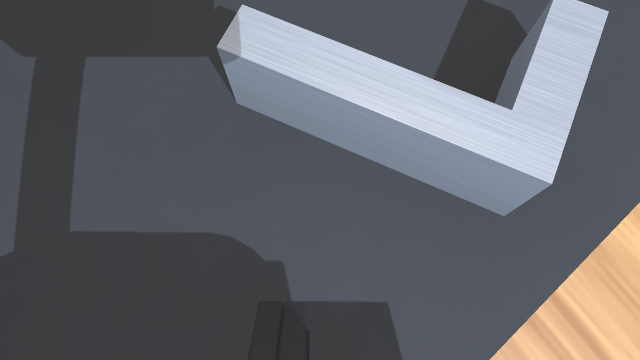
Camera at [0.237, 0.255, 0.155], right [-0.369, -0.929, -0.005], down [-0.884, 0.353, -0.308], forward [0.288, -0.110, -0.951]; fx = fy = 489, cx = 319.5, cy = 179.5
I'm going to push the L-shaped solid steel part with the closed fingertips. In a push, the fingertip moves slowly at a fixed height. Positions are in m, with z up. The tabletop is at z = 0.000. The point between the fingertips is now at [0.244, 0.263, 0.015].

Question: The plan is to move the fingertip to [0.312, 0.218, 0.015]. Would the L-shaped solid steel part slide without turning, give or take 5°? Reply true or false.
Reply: false

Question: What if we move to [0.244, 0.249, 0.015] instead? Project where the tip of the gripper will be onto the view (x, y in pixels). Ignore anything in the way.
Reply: [331, 304]

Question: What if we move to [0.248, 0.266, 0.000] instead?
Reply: [275, 313]
